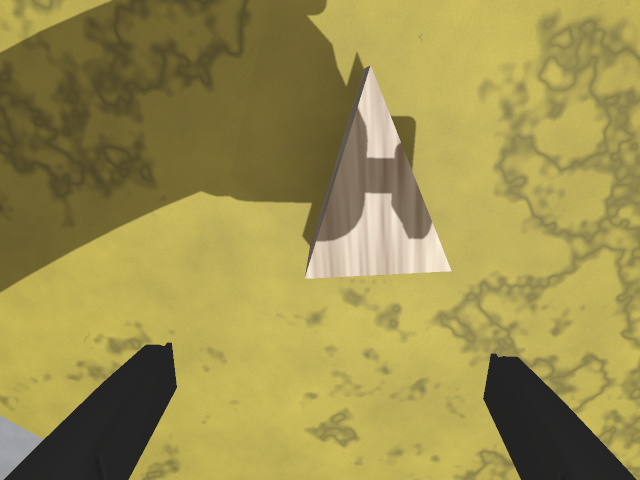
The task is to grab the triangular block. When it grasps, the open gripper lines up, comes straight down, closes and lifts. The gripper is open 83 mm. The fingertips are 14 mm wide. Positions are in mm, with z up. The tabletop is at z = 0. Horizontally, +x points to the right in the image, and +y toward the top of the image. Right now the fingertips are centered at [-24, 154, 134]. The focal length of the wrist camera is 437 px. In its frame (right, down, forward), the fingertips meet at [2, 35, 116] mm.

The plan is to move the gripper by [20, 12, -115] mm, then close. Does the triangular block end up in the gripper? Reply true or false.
true

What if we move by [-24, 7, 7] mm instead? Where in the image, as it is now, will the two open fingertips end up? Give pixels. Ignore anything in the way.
[68, 355] and [400, 367]

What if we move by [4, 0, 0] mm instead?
[189, 364] and [501, 375]

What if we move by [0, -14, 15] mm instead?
[160, 449] and [498, 462]

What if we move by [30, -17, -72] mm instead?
[304, 299] and [496, 304]

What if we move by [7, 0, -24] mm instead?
[221, 319] and [482, 327]

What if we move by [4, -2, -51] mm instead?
[231, 288] and [451, 295]

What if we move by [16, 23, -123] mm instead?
[284, 183] and [446, 187]
